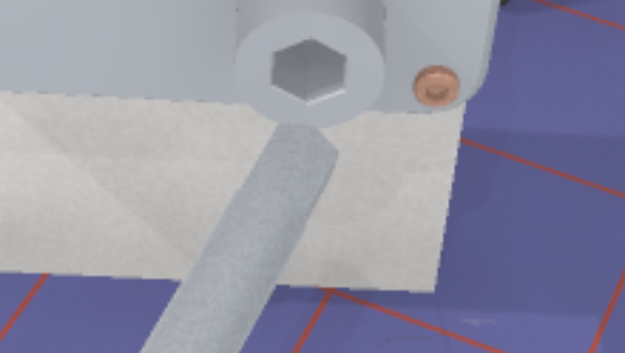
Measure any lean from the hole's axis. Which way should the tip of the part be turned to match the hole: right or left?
Left
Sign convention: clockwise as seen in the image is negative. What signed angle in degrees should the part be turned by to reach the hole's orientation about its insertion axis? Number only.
11
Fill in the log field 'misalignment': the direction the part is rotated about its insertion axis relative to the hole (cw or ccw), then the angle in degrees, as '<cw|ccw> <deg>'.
cw 11
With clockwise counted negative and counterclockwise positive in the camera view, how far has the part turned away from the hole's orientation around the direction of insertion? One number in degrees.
-11°
